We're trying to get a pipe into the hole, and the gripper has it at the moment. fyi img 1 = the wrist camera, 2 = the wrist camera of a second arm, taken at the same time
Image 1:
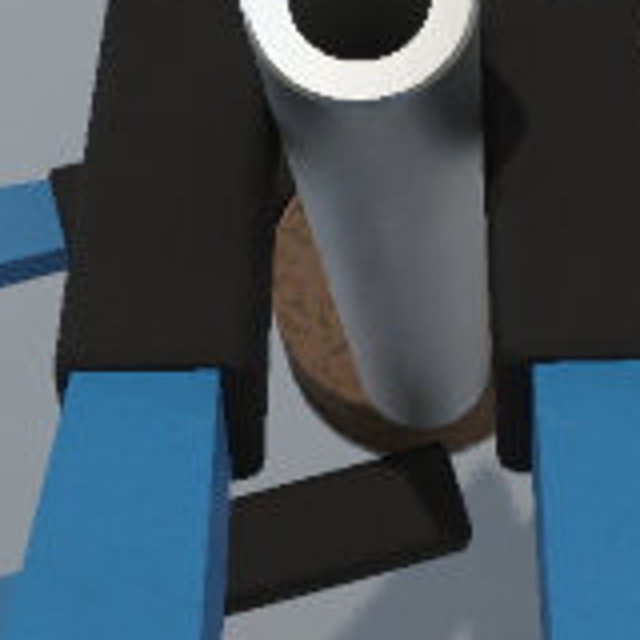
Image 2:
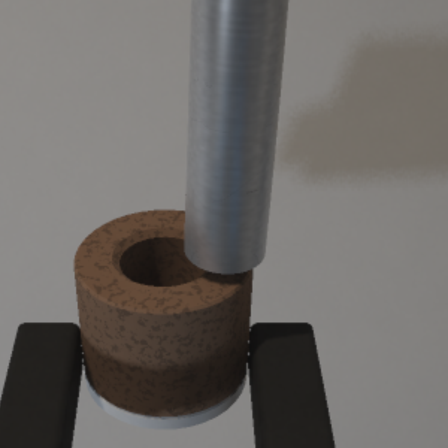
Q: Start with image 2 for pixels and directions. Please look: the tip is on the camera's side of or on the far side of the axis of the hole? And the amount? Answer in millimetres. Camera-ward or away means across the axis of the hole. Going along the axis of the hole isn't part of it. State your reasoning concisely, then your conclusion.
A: Image 2: tip at (224, 249), hole at (163, 255)
Image 1: tip at (423, 363), hole at (413, 272)
Let g be the gap along the axis, d the offset away from image 2's camera, and s the offset to the right in image 2
s ≈ 9.1 mm
In image 2 it looks 0.8 mm out along the axis: 0.82 g + 0.57 d - 0.02 s = 0.8
In image 1 it looks 0.5 mm across the axis (right is positive): 0.98 d + 0.22 s = 0.5
Solving: g = 2.3 mm, d = -1.5 mm
Answer: camera's side, 1.5 mm
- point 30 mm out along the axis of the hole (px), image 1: (408, 174)
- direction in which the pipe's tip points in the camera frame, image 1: [0.03, 0.32, 0.95]
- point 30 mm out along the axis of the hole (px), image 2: (160, 69)
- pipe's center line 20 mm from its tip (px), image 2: (232, 128)
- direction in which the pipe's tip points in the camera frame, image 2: [-0.02, 0.73, 0.69]
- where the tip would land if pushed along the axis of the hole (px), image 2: (224, 262)
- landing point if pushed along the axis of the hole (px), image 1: (424, 368)
